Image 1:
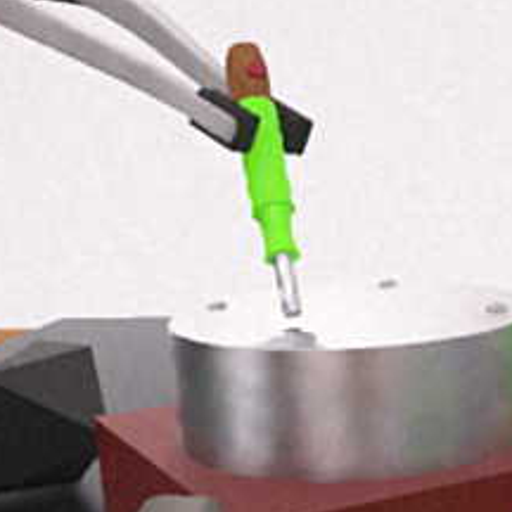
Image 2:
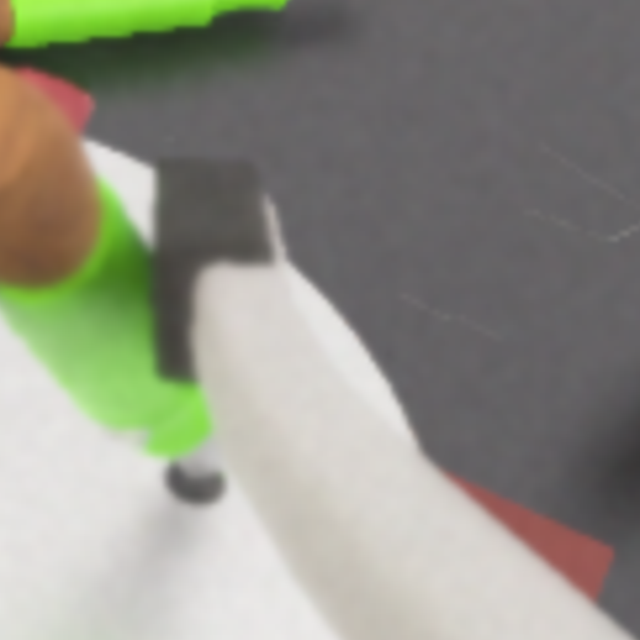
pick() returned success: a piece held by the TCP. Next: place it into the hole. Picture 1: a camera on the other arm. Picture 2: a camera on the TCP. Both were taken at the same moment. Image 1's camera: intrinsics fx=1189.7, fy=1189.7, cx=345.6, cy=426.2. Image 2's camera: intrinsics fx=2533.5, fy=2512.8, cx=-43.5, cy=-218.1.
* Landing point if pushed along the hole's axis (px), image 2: (194, 476)
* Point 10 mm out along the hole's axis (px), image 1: (289, 282)
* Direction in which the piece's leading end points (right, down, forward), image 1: [0.19, 0.93, -0.30]
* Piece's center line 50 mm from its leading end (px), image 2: (39, 230)
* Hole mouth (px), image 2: (195, 479)
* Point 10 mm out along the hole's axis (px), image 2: (218, 387)
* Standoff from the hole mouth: 3.2 mm
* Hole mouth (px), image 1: (292, 329)
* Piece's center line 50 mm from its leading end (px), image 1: (254, 112)
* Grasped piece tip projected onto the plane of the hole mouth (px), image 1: (294, 329)
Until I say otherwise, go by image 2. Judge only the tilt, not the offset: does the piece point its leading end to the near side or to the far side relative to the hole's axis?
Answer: Far side
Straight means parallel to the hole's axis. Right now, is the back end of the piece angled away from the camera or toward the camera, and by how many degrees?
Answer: Toward the camera, 32 degrees
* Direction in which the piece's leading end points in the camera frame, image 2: [0.26, 0.47, 0.84]
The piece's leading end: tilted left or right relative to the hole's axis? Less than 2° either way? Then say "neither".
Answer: Right
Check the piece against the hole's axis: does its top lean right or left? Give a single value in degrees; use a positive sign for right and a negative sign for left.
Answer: -14
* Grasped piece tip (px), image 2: (201, 448)
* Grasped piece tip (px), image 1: (293, 314)
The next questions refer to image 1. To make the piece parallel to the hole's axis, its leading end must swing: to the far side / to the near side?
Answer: Far side
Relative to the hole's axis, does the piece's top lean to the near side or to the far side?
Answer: Far side
